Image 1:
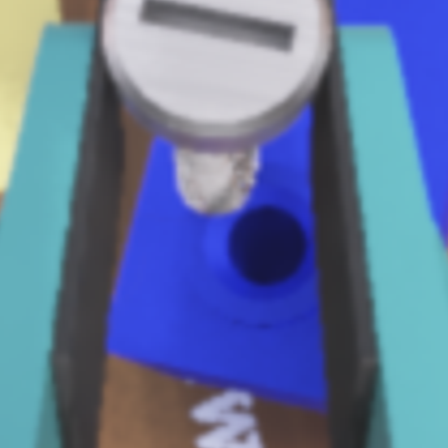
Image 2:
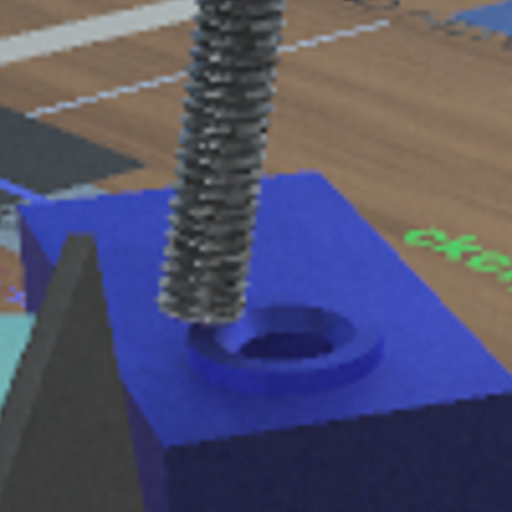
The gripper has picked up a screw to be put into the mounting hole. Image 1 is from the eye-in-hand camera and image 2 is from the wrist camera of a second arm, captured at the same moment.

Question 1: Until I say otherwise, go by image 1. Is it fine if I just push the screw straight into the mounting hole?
No. Tilt the screw's rear end 10 deg left, pivoting on its tip. Shift the screw 5.0 mm right and 6.6 mm down in the image. Then slide it straight in.
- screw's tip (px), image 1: (215, 180)
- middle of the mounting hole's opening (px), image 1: (263, 241)
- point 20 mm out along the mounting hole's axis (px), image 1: (232, 201)
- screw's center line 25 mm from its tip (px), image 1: (216, 122)
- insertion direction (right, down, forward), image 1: [0.17, 0.29, 0.94]
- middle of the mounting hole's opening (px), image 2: (285, 332)
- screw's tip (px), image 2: (199, 311)
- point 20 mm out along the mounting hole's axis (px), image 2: (277, 119)
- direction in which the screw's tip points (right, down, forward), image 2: [-0.20, 0.91, 0.36]
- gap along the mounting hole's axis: 0.8 mm
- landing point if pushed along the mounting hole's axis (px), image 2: (200, 319)
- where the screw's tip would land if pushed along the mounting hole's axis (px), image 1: (217, 182)
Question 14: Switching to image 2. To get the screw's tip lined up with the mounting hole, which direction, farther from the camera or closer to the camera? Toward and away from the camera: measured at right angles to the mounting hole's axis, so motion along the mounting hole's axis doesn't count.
closer
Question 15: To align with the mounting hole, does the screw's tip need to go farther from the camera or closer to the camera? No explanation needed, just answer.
closer
